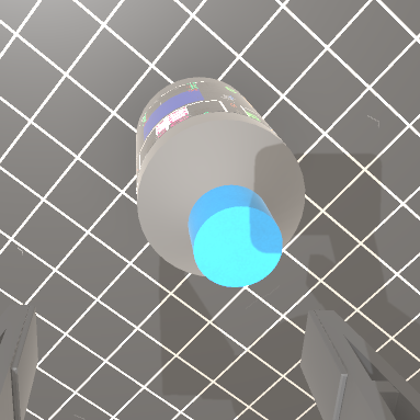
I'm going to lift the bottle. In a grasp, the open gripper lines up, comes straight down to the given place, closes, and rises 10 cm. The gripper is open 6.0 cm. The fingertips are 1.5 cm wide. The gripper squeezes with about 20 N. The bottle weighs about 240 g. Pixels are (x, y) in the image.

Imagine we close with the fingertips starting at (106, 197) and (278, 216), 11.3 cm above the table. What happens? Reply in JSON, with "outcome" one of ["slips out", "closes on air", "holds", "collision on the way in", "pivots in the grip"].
{"outcome": "holds"}
